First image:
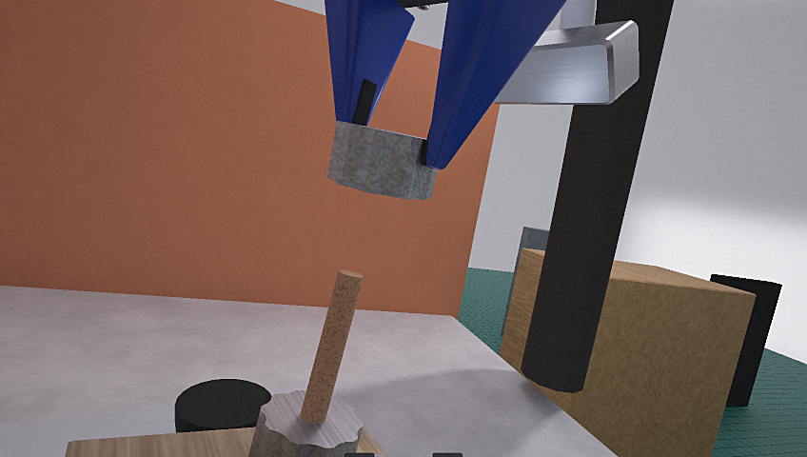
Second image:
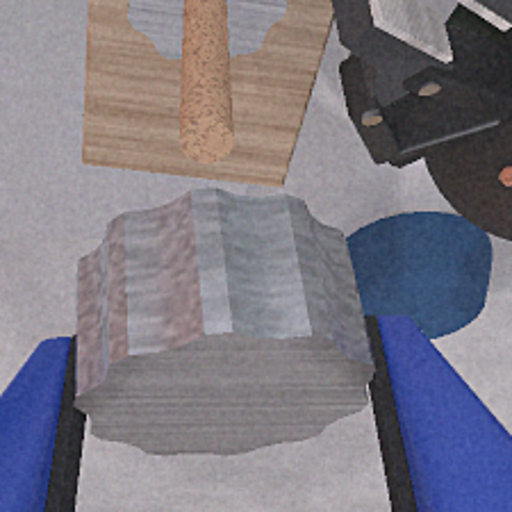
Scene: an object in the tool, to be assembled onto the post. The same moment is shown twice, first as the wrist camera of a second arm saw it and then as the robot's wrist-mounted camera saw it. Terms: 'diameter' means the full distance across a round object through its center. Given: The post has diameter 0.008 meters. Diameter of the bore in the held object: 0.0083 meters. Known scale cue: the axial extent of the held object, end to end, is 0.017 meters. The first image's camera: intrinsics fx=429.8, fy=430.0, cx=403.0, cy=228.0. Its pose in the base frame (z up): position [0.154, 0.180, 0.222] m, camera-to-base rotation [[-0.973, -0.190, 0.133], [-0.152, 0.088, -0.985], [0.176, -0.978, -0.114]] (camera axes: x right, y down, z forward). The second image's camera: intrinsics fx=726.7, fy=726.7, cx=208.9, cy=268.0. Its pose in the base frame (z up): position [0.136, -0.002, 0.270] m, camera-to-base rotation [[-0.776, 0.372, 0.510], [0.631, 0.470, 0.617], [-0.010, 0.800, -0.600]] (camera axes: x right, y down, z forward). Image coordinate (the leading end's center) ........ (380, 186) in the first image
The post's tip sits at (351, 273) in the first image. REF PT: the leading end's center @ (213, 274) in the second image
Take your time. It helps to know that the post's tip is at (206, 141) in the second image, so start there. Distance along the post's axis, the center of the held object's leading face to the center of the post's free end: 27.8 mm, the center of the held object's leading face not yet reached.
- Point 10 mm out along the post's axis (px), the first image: (359, 242)
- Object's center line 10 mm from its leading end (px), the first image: (386, 154)
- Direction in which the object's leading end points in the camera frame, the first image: [-0.20, 0.96, 0.22]
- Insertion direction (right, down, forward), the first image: [-0.26, 0.96, 0.05]
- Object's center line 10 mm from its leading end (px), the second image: (221, 349)
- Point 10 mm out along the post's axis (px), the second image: (206, 186)
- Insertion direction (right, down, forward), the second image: [-0.01, -0.73, 0.68]
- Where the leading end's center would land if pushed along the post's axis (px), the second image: (211, 133)
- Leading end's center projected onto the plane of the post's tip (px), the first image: (356, 274)

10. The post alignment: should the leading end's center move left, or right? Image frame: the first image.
Left

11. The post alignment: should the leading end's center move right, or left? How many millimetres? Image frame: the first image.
1.7 mm left

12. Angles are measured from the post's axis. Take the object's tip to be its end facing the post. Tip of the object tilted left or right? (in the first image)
Right

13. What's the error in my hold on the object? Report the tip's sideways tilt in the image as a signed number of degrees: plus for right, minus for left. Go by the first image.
4°

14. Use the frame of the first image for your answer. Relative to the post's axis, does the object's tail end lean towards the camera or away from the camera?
Towards
